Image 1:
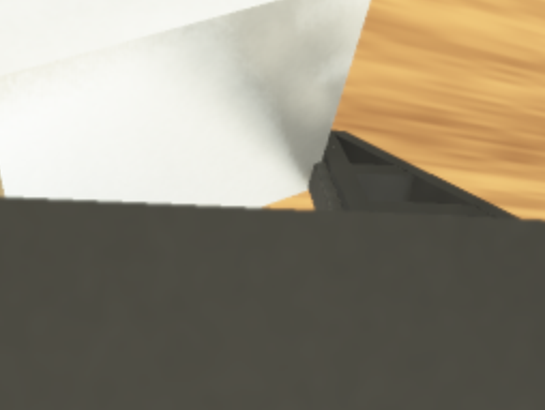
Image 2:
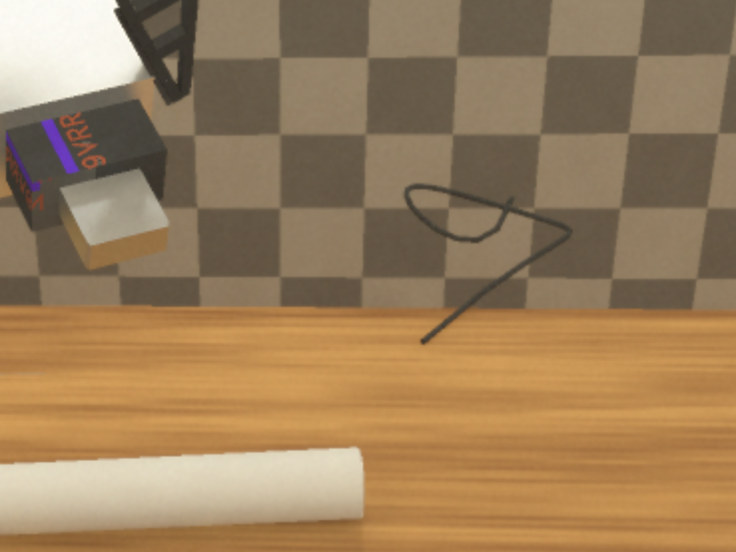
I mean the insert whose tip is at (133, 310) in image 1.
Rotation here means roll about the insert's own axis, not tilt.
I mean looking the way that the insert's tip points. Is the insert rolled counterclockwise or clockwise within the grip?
Counterclockwise
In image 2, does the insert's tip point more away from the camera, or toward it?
Toward
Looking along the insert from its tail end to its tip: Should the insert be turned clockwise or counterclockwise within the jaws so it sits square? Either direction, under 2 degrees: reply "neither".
Clockwise
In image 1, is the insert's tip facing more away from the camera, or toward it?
Away
